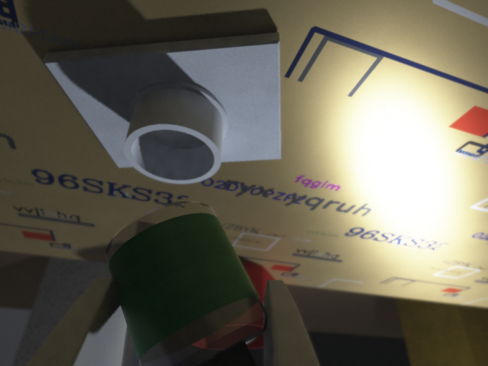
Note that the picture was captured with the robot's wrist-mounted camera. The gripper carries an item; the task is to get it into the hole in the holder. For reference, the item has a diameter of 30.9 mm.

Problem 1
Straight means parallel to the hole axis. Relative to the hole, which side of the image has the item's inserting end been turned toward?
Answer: Left

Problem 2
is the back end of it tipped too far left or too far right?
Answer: right

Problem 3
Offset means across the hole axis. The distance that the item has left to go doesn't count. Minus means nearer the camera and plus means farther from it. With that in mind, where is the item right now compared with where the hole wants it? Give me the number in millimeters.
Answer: -21.1 mm
